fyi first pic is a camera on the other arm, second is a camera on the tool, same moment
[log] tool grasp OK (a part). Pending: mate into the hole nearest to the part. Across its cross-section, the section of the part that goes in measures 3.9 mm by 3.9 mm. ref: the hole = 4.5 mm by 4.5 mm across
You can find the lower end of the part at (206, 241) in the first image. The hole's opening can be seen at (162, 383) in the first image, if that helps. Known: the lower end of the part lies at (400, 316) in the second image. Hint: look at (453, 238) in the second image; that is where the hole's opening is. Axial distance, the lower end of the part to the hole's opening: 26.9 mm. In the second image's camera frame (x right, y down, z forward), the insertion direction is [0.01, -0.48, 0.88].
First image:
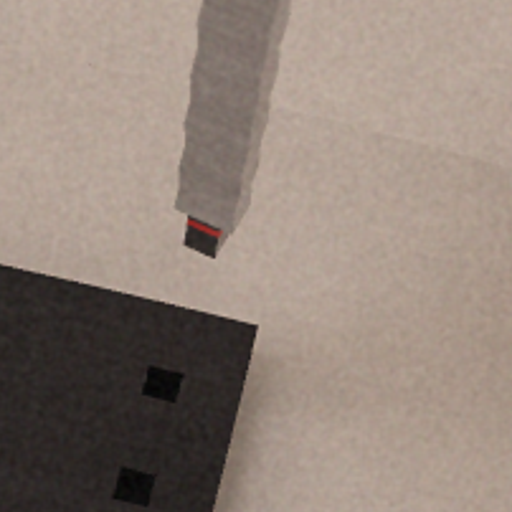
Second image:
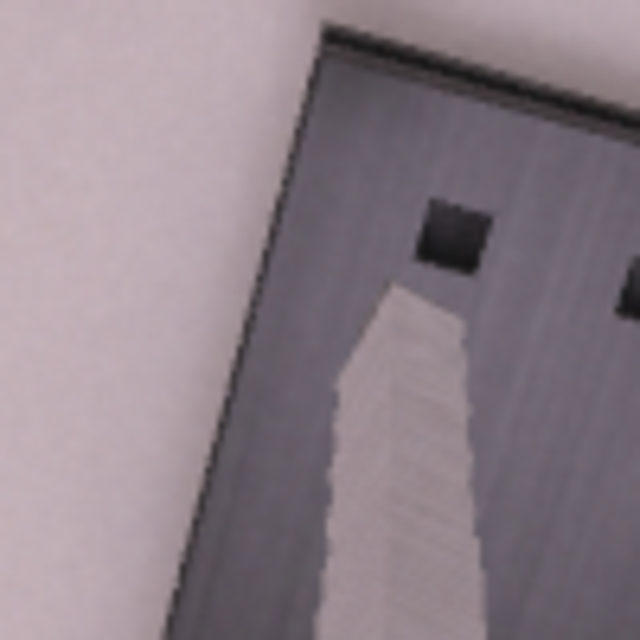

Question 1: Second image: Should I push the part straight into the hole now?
No. Roll the part 13° counterclockwise, as seen from its rear end. Shift the part 3.6 mm right and 3.3 mm to the far side. Then guide it straight in.

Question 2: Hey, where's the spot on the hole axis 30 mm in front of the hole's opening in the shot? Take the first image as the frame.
(182, 250)

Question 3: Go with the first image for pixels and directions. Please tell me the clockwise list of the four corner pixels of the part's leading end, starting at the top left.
(198, 222), (228, 236), (214, 260), (183, 246)

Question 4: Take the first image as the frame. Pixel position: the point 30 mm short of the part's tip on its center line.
(236, 60)

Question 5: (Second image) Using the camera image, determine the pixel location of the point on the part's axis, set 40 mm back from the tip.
(397, 582)

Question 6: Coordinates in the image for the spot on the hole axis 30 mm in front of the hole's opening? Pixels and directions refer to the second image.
(459, 383)

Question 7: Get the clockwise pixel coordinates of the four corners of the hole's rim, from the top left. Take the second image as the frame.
(431, 201), (491, 217), (473, 275), (414, 259)

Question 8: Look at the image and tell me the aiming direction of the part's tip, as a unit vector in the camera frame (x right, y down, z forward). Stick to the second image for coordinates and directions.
[0.01, -0.48, 0.88]

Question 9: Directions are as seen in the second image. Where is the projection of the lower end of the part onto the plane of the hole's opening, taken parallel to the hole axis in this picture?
(402, 194)

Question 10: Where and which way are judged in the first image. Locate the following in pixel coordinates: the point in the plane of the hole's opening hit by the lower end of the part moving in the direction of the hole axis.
(185, 359)
